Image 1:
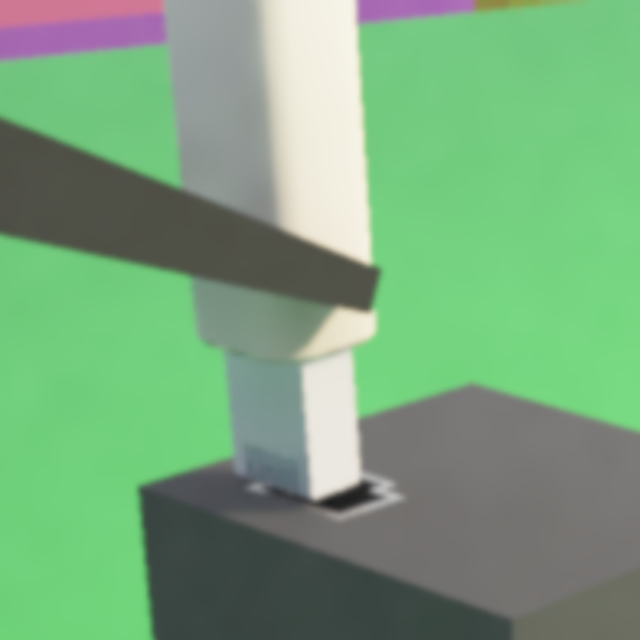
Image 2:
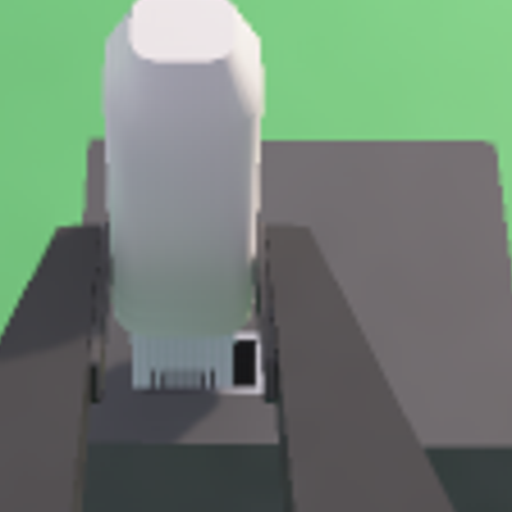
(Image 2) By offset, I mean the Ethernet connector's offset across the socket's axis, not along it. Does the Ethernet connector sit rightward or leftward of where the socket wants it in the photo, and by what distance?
Leftward, 2.6 mm
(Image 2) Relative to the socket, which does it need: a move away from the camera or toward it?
away
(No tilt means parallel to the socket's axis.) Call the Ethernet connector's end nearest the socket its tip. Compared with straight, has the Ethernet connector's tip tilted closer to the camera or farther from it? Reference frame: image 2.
Farther from the camera.
